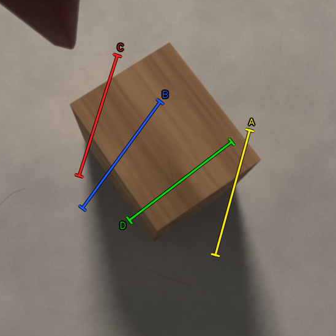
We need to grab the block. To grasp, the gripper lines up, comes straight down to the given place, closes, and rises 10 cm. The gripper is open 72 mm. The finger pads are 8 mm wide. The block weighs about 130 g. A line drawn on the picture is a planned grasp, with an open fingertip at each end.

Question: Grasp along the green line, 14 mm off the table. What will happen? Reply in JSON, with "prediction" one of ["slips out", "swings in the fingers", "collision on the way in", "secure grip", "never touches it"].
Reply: {"prediction": "secure grip"}
